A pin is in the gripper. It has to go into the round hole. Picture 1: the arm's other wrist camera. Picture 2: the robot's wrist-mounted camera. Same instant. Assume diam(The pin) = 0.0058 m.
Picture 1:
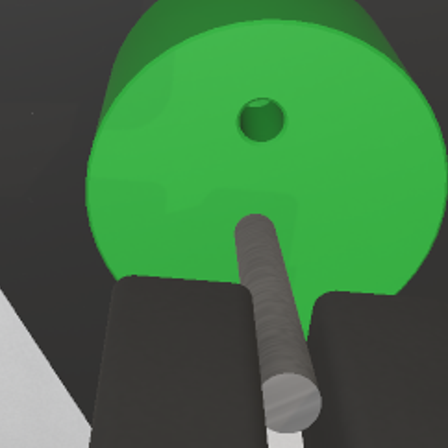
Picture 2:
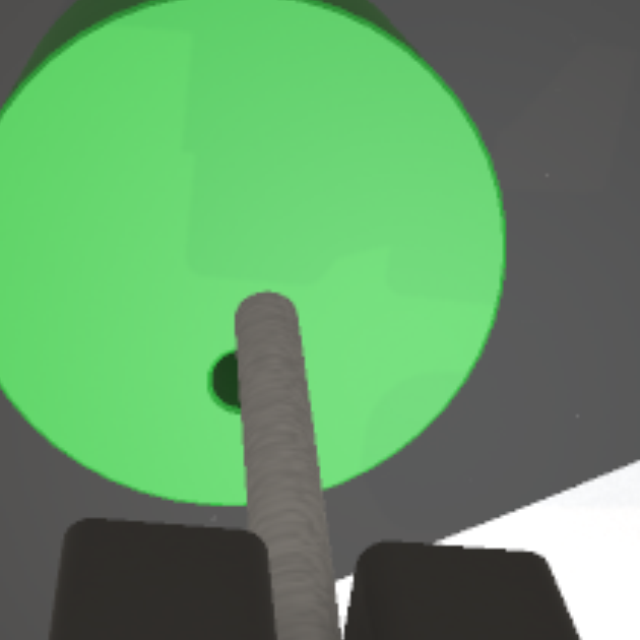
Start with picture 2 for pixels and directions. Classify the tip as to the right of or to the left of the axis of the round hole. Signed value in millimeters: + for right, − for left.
+2.9
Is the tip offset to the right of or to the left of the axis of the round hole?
Right
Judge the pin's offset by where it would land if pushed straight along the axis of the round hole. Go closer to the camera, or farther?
Farther.
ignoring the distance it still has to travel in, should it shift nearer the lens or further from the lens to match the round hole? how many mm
further from the lens, 11.4 mm
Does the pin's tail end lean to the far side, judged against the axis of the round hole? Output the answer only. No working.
Yes
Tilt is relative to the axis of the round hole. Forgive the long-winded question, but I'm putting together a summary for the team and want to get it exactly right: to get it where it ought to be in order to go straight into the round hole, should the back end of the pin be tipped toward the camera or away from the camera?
Toward
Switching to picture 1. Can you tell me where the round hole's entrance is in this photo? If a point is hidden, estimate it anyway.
[262, 122]
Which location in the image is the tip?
[255, 233]
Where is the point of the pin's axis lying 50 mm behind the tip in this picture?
[286, 395]
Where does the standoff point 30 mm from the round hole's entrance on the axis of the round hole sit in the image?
[278, 213]
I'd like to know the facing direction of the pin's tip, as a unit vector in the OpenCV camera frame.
[0.01, -0.31, 0.95]
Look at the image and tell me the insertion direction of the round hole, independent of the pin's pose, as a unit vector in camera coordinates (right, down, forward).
[0.00, -0.48, 0.88]
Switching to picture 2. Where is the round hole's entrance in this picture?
[243, 381]
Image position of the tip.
[266, 318]
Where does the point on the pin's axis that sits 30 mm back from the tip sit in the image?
[289, 541]
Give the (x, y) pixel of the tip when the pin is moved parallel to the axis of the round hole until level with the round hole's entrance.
[259, 272]
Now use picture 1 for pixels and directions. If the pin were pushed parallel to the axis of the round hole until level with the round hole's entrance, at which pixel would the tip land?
[250, 195]
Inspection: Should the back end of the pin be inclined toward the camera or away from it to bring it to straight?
The back end should be inclined 11° away from the camera.
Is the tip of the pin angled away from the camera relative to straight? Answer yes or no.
yes
